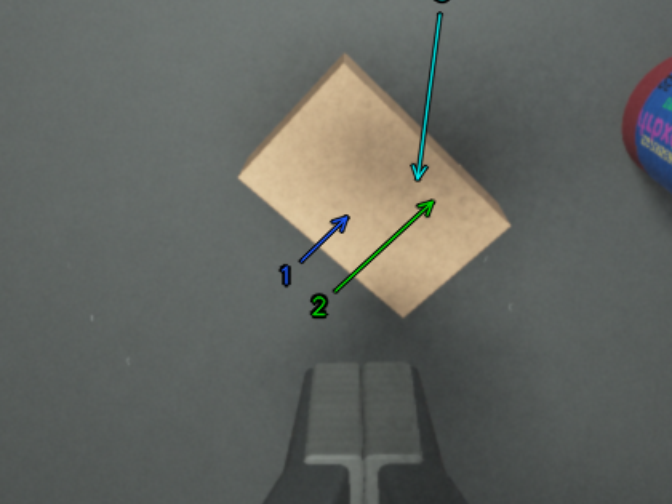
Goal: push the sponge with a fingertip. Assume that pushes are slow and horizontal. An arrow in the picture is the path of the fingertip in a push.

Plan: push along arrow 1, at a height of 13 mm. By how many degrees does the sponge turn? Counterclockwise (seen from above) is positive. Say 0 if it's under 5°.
0
